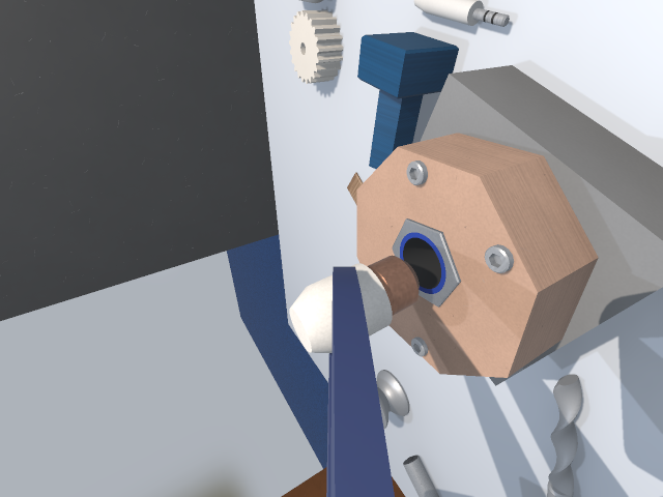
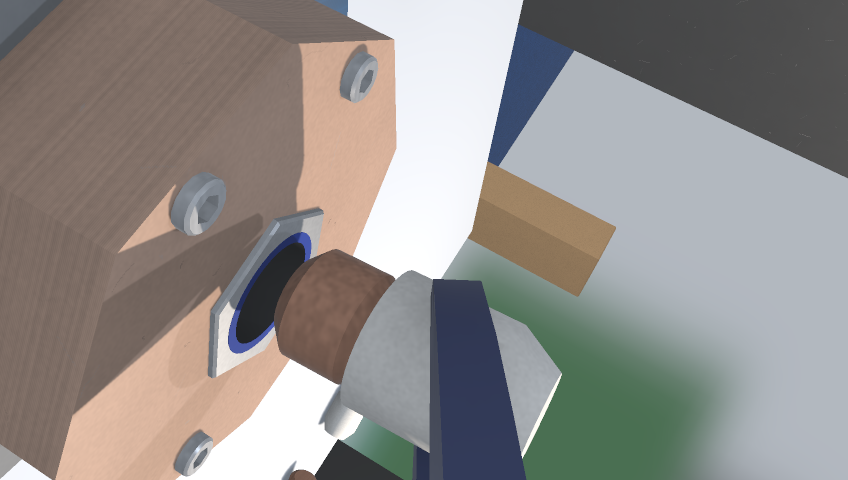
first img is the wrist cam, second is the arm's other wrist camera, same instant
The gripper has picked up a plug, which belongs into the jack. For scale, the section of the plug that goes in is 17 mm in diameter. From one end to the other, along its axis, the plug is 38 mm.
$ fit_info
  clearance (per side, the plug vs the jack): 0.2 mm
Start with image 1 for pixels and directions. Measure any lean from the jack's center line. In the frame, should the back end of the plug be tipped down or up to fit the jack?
up

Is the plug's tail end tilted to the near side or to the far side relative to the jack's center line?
far side

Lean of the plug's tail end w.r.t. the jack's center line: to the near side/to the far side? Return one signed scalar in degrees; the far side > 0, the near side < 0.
4.5

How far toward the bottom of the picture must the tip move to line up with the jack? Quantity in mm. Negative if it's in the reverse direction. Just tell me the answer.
-2.1

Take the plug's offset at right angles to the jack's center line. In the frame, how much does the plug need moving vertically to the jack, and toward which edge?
2.1 mm, toward the top edge

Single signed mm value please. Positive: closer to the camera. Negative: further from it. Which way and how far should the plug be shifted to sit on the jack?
3.3

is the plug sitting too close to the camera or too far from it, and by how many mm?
too far from the camera, 3.3 mm
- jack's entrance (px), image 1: (421, 263)
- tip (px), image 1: (406, 277)
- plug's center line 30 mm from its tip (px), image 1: (325, 317)
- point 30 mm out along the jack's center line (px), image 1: (341, 297)
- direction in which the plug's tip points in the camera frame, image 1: [0.86, -0.36, 0.36]
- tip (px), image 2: (298, 295)
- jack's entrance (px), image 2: (271, 293)
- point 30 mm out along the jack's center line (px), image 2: (444, 394)
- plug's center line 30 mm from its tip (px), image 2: (483, 391)
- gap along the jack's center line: 4.9 mm
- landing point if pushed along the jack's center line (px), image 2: (270, 278)
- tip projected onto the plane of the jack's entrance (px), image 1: (418, 272)
